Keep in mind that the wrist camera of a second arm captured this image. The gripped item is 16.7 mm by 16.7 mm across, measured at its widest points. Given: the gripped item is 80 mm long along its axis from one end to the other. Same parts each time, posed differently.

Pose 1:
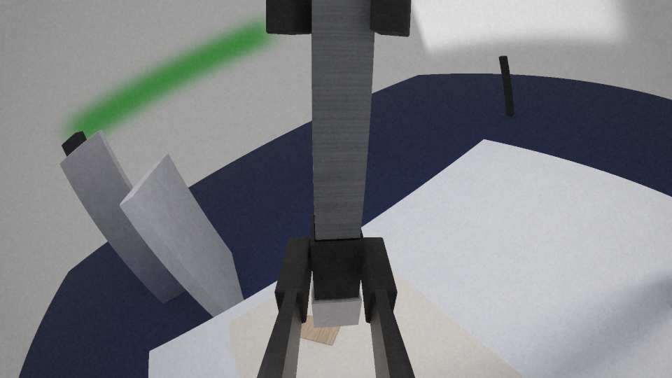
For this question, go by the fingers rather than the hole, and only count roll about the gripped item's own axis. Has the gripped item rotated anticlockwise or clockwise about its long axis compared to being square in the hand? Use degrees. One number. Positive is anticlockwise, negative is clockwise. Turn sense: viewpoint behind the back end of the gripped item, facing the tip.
23
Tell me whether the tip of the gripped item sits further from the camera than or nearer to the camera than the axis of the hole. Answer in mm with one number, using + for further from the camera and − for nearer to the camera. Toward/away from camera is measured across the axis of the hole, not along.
-0.1
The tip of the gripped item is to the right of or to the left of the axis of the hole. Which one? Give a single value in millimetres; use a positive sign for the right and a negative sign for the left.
0.1
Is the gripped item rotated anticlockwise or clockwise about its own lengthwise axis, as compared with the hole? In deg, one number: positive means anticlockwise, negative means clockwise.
0

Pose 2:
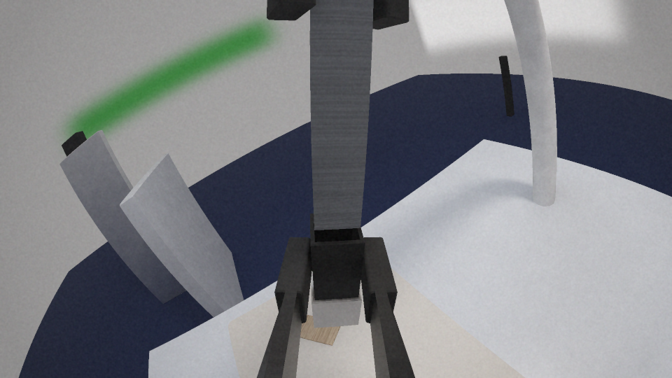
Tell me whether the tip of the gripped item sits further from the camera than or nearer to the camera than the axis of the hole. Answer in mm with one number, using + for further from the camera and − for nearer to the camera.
0.0
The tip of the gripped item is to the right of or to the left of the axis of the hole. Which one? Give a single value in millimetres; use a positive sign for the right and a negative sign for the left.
-0.1
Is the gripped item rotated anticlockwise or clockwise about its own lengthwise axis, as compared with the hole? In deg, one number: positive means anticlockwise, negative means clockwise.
0

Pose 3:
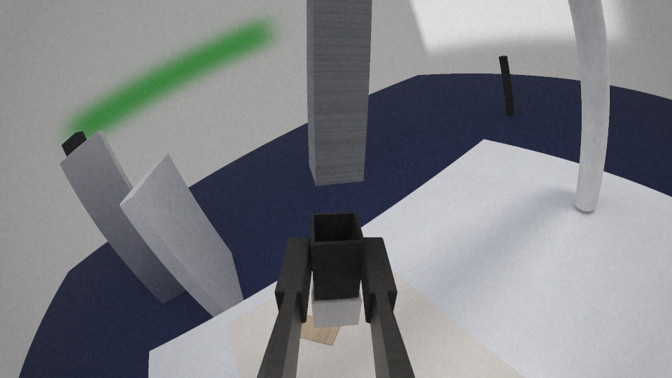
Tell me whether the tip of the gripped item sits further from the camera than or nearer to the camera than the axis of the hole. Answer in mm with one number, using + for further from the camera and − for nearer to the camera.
4.4
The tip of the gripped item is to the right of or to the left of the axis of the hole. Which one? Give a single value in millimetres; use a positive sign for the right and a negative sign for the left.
-0.6
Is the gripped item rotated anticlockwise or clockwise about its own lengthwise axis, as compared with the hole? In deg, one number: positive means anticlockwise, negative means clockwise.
8

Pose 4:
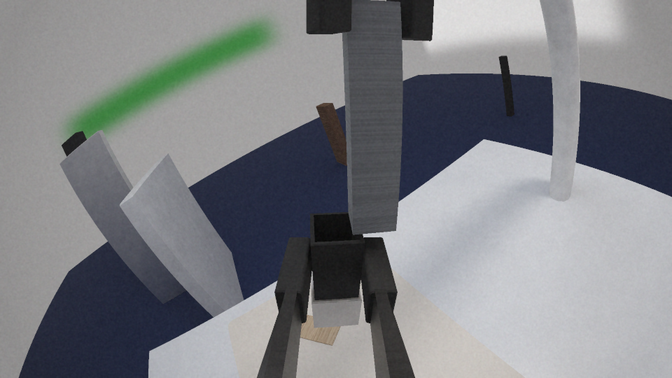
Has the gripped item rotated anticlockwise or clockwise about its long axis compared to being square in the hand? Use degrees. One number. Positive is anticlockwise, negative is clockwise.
-17
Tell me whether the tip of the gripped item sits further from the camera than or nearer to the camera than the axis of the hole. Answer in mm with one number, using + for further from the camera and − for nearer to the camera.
3.1
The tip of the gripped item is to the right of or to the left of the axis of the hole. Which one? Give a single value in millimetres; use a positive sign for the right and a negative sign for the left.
14.0
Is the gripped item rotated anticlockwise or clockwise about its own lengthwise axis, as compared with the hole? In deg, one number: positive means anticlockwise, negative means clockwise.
-2

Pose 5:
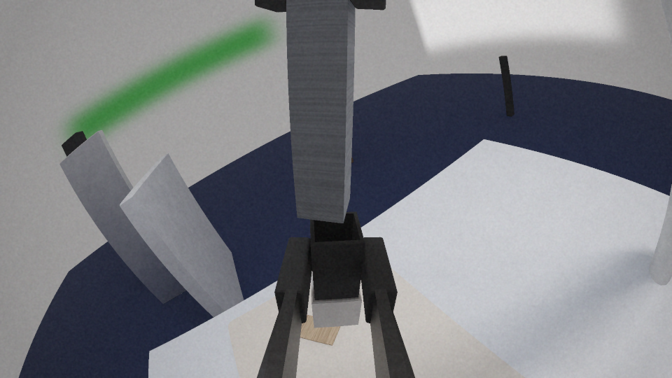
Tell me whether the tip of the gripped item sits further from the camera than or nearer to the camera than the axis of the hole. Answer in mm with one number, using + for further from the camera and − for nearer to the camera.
-0.1
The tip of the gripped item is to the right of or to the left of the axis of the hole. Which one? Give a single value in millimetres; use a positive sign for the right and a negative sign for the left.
-4.1
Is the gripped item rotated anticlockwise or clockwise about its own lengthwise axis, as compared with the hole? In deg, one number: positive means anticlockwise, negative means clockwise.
-16
